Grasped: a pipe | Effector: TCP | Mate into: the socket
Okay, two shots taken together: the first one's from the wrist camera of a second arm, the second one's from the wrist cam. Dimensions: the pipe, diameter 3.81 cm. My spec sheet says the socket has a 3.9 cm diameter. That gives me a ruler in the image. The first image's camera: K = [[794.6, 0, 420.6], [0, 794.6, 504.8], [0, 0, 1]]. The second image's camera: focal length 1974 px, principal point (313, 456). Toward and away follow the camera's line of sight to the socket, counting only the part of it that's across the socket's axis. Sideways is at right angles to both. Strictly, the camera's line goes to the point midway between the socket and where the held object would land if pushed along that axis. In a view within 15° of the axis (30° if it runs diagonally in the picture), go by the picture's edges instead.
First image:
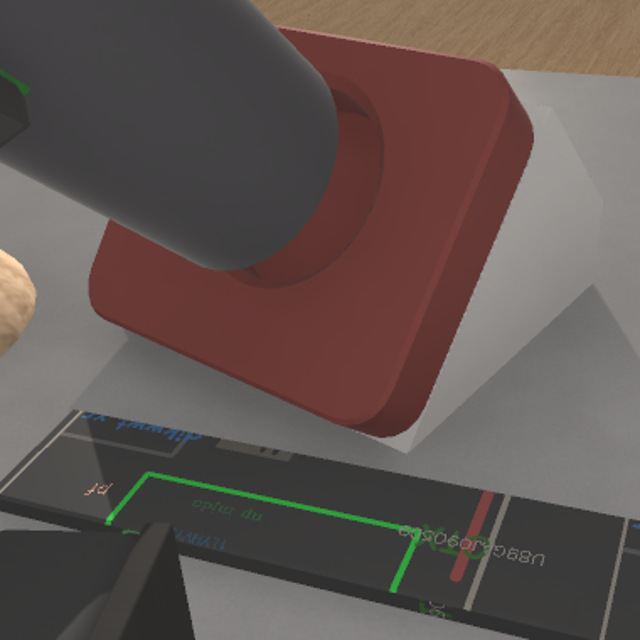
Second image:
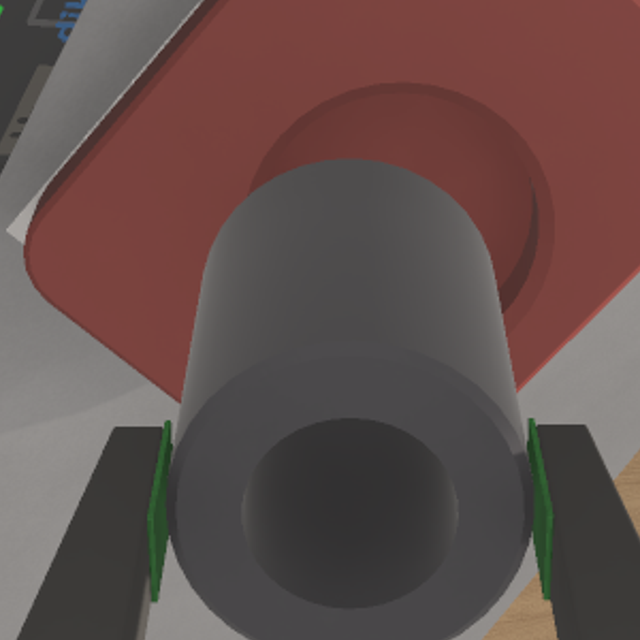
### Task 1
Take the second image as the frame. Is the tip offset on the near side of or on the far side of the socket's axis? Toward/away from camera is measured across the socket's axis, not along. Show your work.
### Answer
The second image: tip at (348, 300), socket at (398, 236)
The first image: tip at (242, 160), socket at (287, 179)
Let g be the gap along the axis, d the offset away from the second image's camera, and s the offset to the right in the second image
s ≈ -7.4 mm
In the second image it looks 7.3 mm out along the axis: 0.34 g + 0.94 d + 0.04 s = 7.3
In the first image it looks 7.7 mm out along the axis: 0.7 g - 0.33 d + 0.63 s = 7.7
Solving: g = 18.3 mm, d = 1.4 mm
So: far side
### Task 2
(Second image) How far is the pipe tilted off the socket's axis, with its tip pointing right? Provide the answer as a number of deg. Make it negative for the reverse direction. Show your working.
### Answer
Tip at (348, 300)
50 mm back along its center line: (349, 476)
If it were straight, that would be at (357, 472)
The difference has a component of 8.7 px left
At about 9.38 px/mm, that's 8.7 / 9.38 = 0.9 mm
Its rear end leans asin(0.9 / 50) = 1° that way, so its tip points right
So: 1
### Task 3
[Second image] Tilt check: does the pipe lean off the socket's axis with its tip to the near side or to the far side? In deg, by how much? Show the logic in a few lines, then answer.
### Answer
If it were straight, the pipe would be seen about 21° from end-on
It's seen about 22° from end-on
Its rear end leans 22 - 21 = 1° to the far side, so its tip points to the near side
So: near side, 1°
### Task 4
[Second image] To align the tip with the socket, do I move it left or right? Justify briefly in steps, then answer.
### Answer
Tip at (348, 300), socket at (398, 236)
Gap along the axis ≈ 18.4 mm
Pushed straight in, it lands at (346, 251)
Its miss has a component of 53.6 px left
Scale that way ≈ 7.28 px/mm
Offset = 53.6 / 7.28 = 7.4 mm
So: right
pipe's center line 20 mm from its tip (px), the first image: (156, 96)
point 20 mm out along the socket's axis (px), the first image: (217, 126)
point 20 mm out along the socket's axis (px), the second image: (405, 288)
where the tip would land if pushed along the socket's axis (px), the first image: (304, 206)
